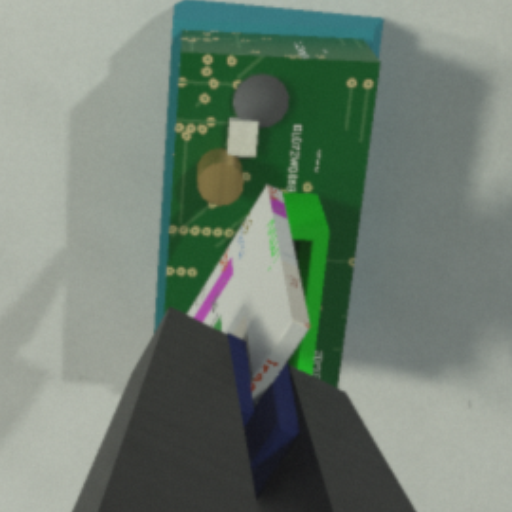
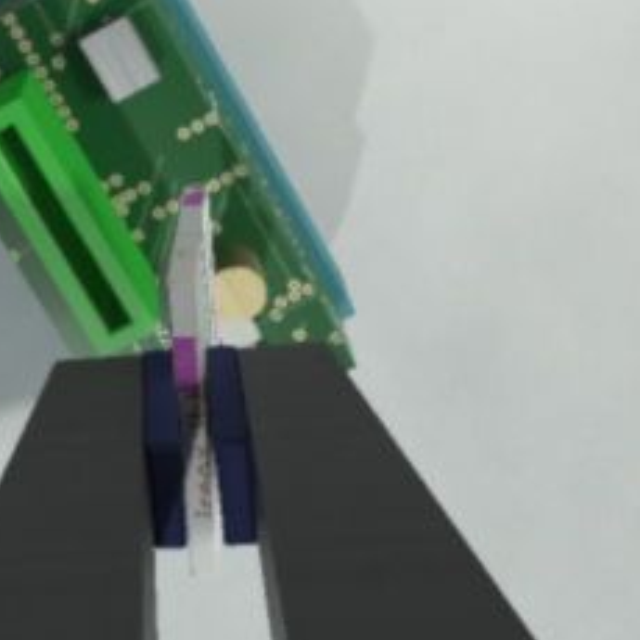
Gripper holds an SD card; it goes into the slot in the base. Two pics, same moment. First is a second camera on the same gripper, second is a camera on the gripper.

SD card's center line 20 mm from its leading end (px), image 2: [198, 377]
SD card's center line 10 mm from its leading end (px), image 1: [232, 300]
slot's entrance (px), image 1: [293, 322]
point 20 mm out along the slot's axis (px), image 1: [308, 395]
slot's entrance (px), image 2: [62, 231]
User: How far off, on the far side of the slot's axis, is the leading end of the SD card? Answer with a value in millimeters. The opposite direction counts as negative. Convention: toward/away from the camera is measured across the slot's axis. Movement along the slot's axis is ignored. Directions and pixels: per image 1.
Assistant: -13.3
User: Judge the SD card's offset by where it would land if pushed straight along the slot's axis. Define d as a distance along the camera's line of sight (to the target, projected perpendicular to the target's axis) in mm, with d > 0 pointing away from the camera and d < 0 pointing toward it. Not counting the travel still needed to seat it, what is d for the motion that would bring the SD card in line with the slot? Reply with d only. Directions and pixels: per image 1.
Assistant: 13.3
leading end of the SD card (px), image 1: [228, 261]
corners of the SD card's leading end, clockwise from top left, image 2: [185, 185], [206, 184], [225, 416], [204, 417]
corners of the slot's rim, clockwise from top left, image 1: [292, 240], [312, 241], [294, 399], [275, 398]
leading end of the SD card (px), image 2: [205, 303]
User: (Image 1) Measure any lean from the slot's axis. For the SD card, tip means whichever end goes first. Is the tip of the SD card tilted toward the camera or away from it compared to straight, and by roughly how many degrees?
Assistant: Toward the camera, 6°
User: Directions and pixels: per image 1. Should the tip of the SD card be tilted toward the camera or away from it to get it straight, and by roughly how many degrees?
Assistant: Away from the camera, 6°
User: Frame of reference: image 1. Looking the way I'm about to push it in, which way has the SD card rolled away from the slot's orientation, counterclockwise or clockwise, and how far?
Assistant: Clockwise, 24°.
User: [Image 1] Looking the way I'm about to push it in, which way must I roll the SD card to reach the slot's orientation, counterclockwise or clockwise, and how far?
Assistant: Counterclockwise, 24°.
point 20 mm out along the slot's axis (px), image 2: [48, 307]
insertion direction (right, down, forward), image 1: [0.09, -0.35, 0.93]
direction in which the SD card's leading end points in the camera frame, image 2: [0.17, -0.23, 0.96]
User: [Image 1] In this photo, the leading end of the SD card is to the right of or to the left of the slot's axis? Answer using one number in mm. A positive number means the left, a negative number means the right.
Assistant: 7.5
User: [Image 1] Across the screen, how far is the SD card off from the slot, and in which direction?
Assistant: 7.5 mm to the left
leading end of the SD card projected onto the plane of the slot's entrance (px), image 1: [226, 242]
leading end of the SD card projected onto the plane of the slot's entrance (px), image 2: [203, 278]
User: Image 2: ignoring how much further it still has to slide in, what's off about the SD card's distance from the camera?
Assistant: it's too far
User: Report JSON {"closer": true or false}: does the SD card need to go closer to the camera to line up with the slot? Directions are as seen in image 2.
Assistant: {"closer": true}
